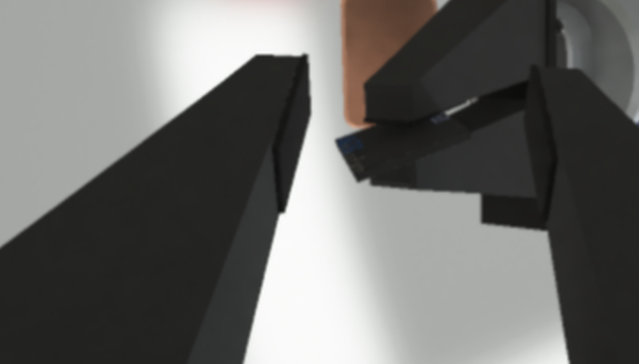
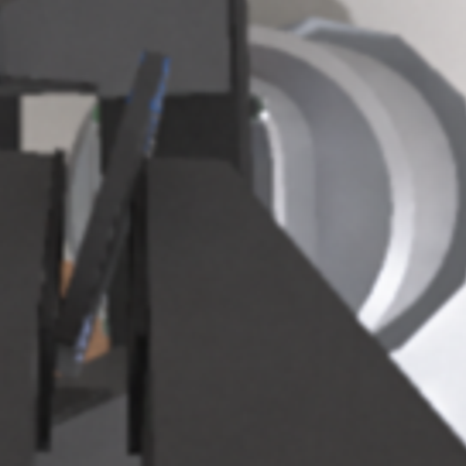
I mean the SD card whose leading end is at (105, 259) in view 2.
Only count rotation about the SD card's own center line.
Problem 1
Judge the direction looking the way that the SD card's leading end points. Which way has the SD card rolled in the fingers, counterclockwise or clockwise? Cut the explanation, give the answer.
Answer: Clockwise
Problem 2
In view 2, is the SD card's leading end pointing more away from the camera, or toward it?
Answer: Away
